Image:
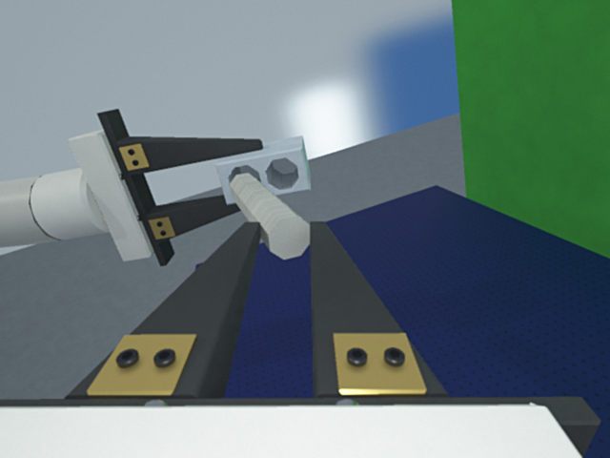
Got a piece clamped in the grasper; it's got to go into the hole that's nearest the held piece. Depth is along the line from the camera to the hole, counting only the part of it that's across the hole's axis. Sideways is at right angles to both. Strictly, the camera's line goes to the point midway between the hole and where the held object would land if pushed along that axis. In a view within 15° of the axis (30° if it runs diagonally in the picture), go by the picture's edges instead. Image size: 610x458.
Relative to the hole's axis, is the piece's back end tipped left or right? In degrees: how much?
17 deg right
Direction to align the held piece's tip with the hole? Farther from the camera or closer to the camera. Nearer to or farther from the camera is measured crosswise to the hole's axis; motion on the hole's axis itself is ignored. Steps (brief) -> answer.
Tip at (244, 187), hole at (244, 181)
Gap along the axis ≈ 15.4 mm
Pushed straight in, it lands at (247, 181)
Its miss has a component of 1.8 px closer to the camera
Scale that way ≈ 1.32 px/mm
Offset = 1.8 / 1.32 = 1.4 mm
So: farther
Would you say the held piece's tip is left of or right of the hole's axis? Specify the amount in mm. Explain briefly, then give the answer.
Tip at (244, 187), hole at (244, 181)
Gap along the axis ≈ 15.4 mm
Pushed straight in, it lands at (247, 181)
Its miss has a component of 2.3 px right
Scale that way ≈ 1.43 px/mm
Offset = 2.3 / 1.43 = 1.6 mm
So: 1.6 mm right
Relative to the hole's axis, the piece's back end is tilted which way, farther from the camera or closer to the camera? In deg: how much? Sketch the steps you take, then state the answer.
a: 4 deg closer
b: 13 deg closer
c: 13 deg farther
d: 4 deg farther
Tip at (244, 187)
50 mm back along its center line: (263, 208)
If it were straight, that would be at (230, 216)
The difference has a component of 19.3 px closer to the camera
At about 1.67 px/mm, that's 19.3 / 1.67 = 11.6 mm
Its back end leans asin(11.6 / 50) = 13° that way, so its tip points farther from the camera
So: b
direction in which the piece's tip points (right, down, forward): [-0.36, -0.33, 0.87]
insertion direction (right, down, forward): [0.00, -0.42, 0.91]
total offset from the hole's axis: 2.1 mm
